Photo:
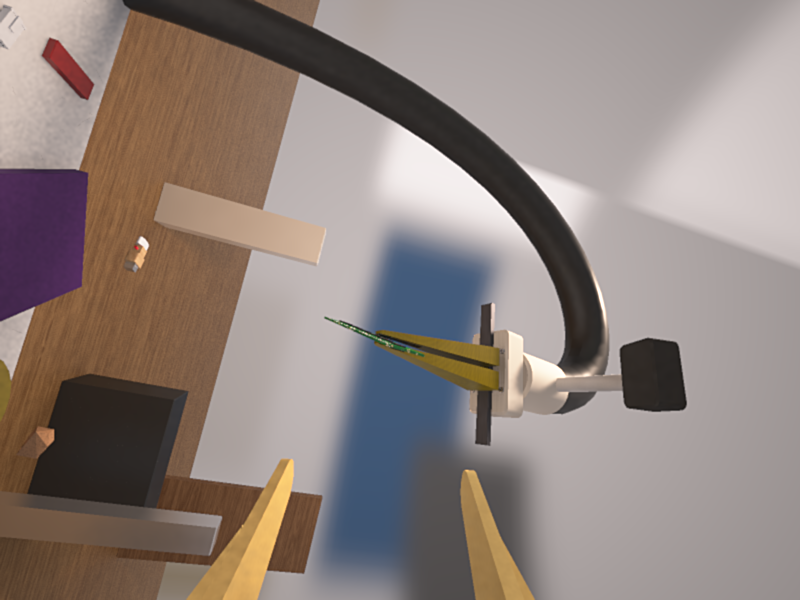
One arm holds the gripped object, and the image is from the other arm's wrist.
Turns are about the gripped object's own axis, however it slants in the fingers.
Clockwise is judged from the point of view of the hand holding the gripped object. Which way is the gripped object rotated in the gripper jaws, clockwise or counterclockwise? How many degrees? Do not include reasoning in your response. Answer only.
20° counterclockwise
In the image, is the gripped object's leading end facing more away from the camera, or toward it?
Toward
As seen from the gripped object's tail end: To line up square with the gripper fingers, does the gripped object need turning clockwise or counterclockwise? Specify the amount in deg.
20° clockwise
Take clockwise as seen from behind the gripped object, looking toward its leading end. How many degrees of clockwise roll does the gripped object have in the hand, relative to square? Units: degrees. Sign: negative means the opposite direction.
-20
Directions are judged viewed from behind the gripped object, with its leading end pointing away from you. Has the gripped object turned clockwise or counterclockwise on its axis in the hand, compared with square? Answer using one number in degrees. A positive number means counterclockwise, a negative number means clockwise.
+20
